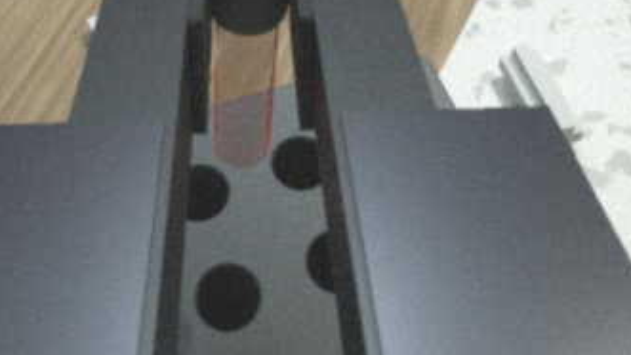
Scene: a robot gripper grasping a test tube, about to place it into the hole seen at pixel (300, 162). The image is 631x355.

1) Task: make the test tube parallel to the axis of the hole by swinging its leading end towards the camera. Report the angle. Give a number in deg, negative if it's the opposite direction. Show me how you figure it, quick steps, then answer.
If it were straight, the test tube would be seen about 32° from end-on
It's seen about 30° from end-on
Its back end leans 32 - 30 = 2° closer to the camera, so its leading end points farther from the camera
Answer: 2

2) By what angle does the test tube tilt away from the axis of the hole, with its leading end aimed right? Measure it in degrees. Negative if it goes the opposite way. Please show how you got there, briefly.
Leading end at (241, 144)
30 mm back along its center line: (246, 42)
If it were straight, that would be at (237, 34)
The difference has a component of 9.5 px right
At about 6.52 px/mm, that's 9.5 / 6.52 = 1.5 mm
Its back end leans asin(1.5 / 30) = 3° that way, so its leading end points left
Answer: -3

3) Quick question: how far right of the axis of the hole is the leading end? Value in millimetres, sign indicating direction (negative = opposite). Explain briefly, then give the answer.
Leading end at (241, 144), hole at (300, 162)
Gap along the axis ≈ 27.0 mm
Pushed straight in, it lands at (245, 223)
Its miss has a component of 55.7 px left
Scale that way ≈ 5.01 px/mm
Offset = 55.7 / 5.01 = 11.1 mm
Answer: -11.1

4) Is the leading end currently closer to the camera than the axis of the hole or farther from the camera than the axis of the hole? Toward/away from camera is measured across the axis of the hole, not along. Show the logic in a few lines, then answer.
Leading end at (241, 144), hole at (300, 162)
Gap along the axis ≈ 27.0 mm
Pushed straight in, it lands at (245, 223)
Its miss has a component of 60.3 px closer to the camera
Scale that way ≈ 4.66 px/mm
Offset = 60.3 / 4.66 = 12.9 mm
Answer: Closer

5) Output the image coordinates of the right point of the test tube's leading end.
(266, 145)
